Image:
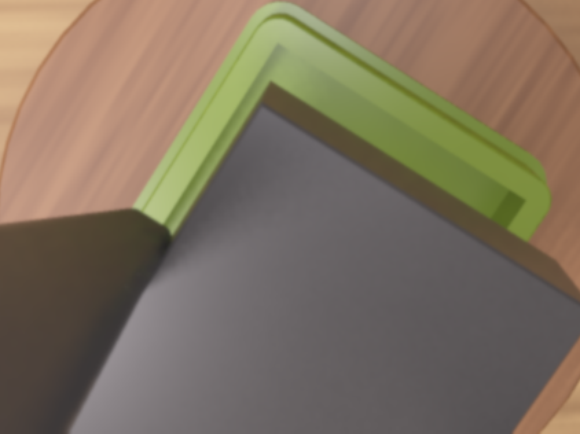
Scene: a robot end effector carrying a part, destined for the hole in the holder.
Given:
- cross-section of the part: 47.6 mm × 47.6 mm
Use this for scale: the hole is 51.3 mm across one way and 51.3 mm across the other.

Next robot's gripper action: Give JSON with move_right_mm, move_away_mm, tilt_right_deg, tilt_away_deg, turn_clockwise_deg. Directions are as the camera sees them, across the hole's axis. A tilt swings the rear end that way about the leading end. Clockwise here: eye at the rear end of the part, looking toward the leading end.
{"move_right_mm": 0.1, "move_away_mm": 0.0, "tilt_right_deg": 0, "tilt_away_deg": 0, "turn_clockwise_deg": 0}
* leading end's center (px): [323, 308]
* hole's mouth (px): [323, 243]
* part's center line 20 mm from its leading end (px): [323, 362]
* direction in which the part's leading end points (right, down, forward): [0.01, -0.14, 0.99]
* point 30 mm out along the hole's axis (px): [323, 299]

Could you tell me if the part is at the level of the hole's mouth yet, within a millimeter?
no
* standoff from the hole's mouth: 34.1 mm
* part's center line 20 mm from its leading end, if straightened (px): [323, 362]
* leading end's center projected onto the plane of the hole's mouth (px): [322, 243]
